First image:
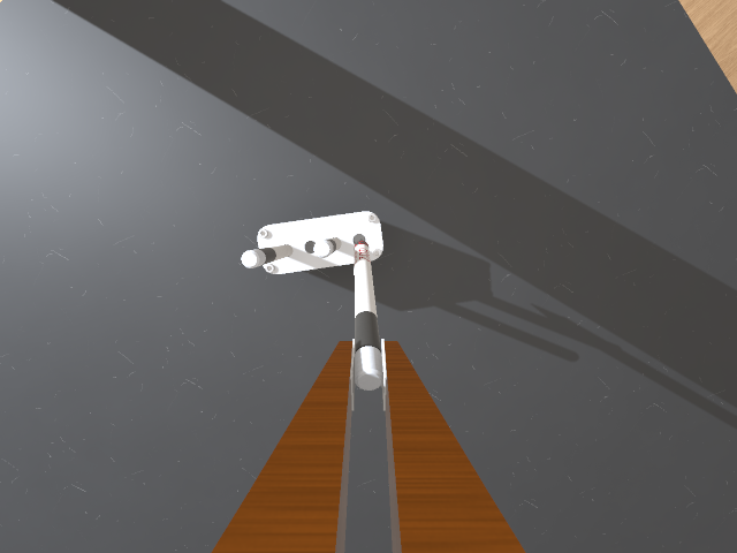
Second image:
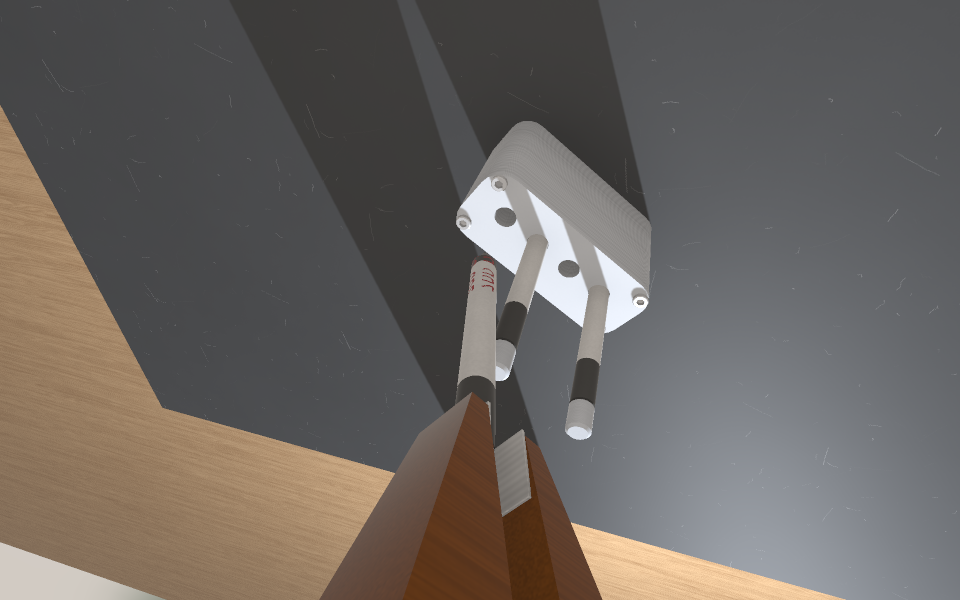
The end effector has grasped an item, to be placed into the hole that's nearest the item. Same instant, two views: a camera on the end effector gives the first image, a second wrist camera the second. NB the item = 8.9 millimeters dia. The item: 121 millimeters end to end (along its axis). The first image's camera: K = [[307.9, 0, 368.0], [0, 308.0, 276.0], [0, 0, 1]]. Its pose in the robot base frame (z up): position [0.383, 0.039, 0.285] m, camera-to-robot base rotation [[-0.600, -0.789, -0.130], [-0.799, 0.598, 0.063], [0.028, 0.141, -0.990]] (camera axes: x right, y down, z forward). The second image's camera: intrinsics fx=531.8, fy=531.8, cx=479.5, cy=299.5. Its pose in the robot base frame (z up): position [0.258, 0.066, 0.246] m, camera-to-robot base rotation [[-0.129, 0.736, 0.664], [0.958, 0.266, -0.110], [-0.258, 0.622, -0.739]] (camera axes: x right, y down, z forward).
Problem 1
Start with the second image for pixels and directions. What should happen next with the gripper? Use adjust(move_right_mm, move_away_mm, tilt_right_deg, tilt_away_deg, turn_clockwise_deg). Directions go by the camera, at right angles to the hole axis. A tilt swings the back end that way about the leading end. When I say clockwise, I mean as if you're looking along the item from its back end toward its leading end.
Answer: adjust(1.6, -0.4, -7, 18, 0)
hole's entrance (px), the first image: (359, 240)
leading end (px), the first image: (361, 239)
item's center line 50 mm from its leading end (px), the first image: (363, 274)
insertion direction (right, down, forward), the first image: [-0.03, -0.14, 0.99]
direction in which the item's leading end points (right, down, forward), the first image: [-0.04, -0.46, 0.89]
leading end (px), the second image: (484, 253)
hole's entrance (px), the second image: (505, 217)
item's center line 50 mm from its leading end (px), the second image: (481, 313)
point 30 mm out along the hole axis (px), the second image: (487, 257)
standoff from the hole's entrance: 28 mm
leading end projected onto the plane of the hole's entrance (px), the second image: (501, 216)
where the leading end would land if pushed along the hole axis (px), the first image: (360, 238)
